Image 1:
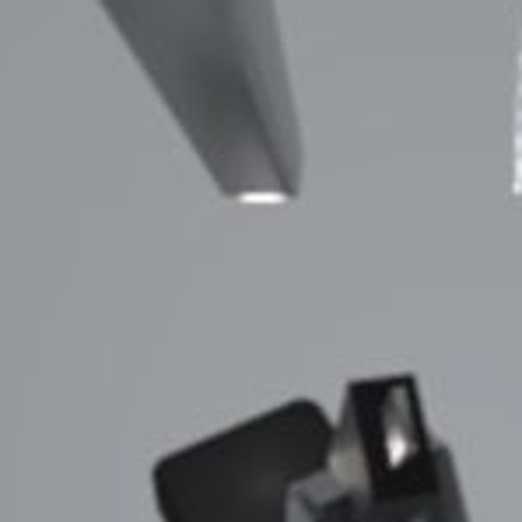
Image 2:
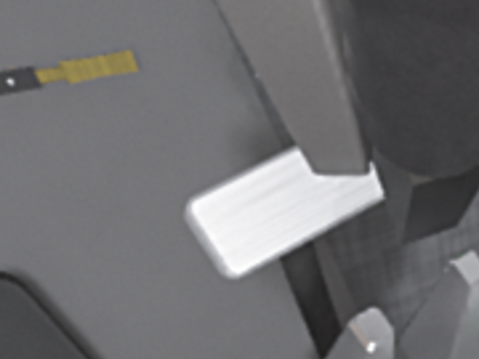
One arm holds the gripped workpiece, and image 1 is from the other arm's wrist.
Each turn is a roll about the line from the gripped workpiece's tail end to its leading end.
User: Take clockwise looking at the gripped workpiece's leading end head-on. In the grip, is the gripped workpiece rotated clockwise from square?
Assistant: Yes
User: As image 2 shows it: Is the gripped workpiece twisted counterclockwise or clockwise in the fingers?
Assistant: Counterclockwise
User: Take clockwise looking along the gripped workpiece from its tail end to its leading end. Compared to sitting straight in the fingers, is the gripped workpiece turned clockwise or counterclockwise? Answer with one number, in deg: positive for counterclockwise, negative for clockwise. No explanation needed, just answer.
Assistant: +18.1
